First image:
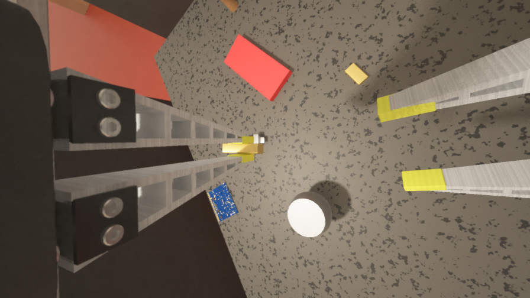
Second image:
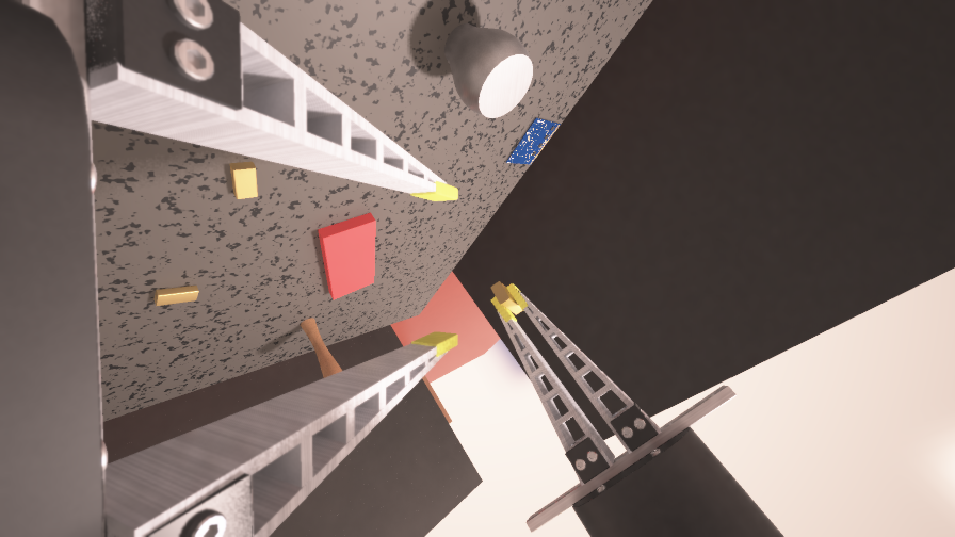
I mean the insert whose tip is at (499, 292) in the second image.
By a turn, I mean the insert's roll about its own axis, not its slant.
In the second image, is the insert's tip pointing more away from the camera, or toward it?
Toward
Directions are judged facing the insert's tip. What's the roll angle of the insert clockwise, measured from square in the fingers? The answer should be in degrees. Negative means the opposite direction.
4.7
